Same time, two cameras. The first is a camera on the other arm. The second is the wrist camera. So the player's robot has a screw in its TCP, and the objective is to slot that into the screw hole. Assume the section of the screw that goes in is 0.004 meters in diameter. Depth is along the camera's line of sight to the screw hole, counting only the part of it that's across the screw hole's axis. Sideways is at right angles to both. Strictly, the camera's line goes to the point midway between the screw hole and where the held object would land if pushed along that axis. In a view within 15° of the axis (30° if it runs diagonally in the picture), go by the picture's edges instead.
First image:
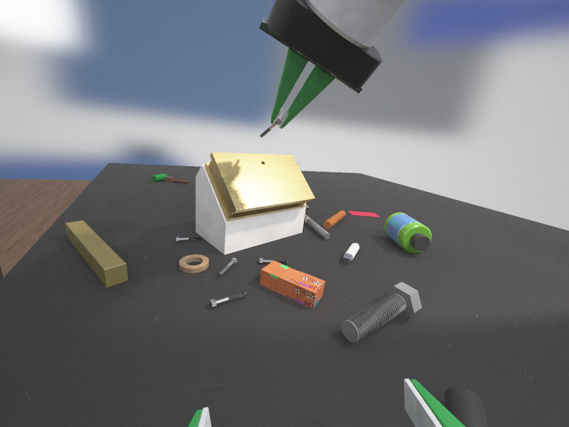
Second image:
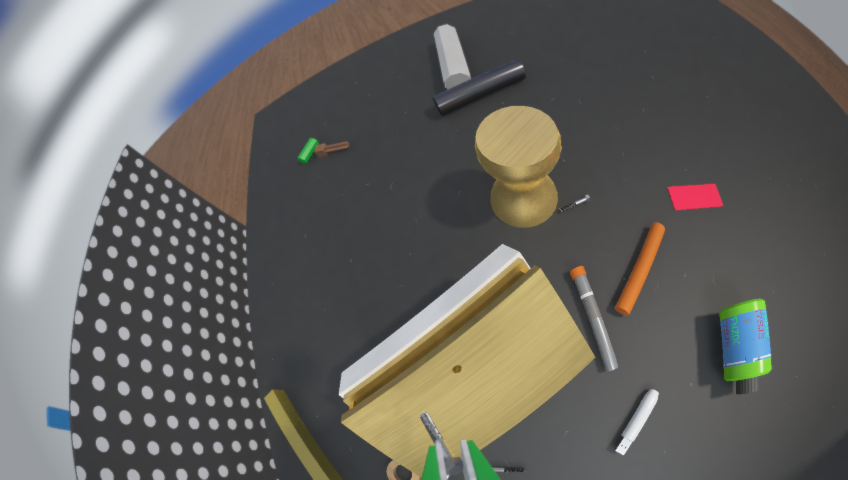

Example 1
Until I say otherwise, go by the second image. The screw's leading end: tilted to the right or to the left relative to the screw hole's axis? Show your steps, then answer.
Leading end at [424, 415]
30 mm back along its center line: [455, 468]
If it were straight, that would be at [438, 470]
The difference has a component of 16.0 px to the right
At about 3.05 px/mm, that's 16.0 / 3.05 = 5.2 mm
Its back end leans asin(5.2 / 30) = 10° that way, so its leading end points to the left
Answer: left
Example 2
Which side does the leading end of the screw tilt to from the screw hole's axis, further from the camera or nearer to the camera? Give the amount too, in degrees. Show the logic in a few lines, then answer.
If it were straight, the screw would be seen about 42° from end-on
It's seen about 46° from end-on
Its back end leans 46 - 42 = 4° further from the camera, so its leading end points nearer to the camera
Answer: 4 degrees nearer
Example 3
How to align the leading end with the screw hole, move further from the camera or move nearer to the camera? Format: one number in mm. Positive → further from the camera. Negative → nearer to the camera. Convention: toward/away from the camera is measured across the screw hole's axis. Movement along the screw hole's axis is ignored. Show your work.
The second image: leading end at [424, 415], screw hole at [457, 369]
The first image: leading end at [261, 136], screw hole at [263, 162]
Let g be the gap along the axis, d the offset away from the second image's camera, and s the offset to the right in the second image
s ≈ -20.5 mm
In the second image it looks 11.9 mm out along the axis: 0.58 g + 0.81 d + 0.09 s = 11.9
In the first image it looks 21.9 mm out along the axis: 0.79 g - 0.53 d + 0.32 s = 21.9
Solving: g = 32.0 mm, d = -6.0 mm
Answer: 6.0
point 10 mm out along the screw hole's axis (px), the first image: [267, 157]
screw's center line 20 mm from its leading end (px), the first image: [272, 126]
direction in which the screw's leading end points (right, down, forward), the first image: [-0.70, 0.36, 0.62]
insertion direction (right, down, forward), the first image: [-0.56, 0.47, 0.68]
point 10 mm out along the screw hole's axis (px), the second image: [462, 380]
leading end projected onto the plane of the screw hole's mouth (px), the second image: [414, 373]
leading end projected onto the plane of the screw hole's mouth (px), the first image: [248, 154]
